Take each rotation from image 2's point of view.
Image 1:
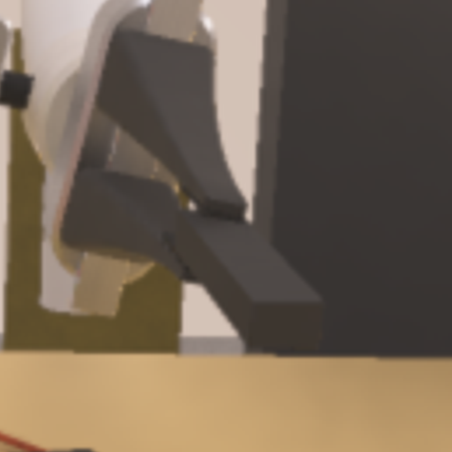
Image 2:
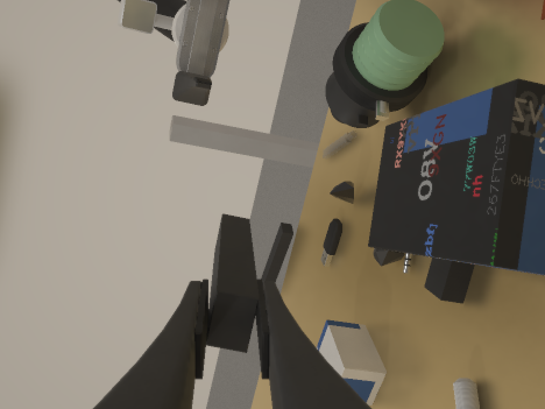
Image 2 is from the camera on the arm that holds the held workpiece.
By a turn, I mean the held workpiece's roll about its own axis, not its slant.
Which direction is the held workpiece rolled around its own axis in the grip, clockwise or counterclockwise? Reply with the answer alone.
Clockwise
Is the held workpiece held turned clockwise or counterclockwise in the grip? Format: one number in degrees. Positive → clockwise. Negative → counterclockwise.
+11.5
